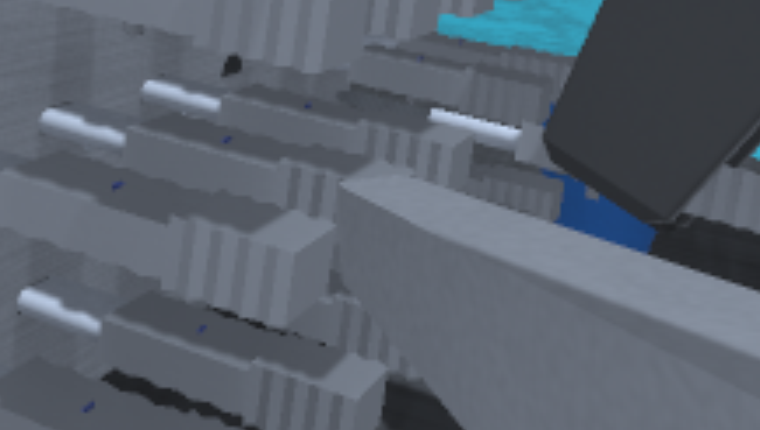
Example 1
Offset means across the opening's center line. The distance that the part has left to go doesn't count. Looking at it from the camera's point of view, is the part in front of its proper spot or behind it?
front
